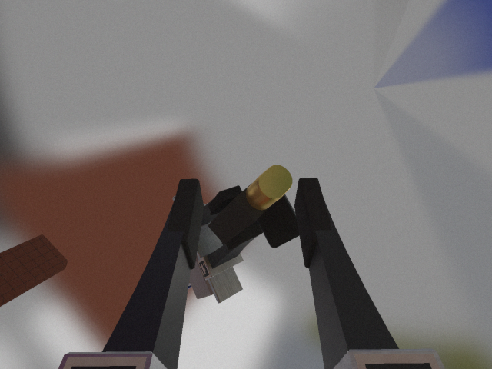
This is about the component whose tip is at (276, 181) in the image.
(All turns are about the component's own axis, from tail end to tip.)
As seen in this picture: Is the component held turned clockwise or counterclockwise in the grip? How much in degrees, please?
18.1° counterclockwise
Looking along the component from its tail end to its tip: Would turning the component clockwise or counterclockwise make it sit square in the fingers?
counterclockwise
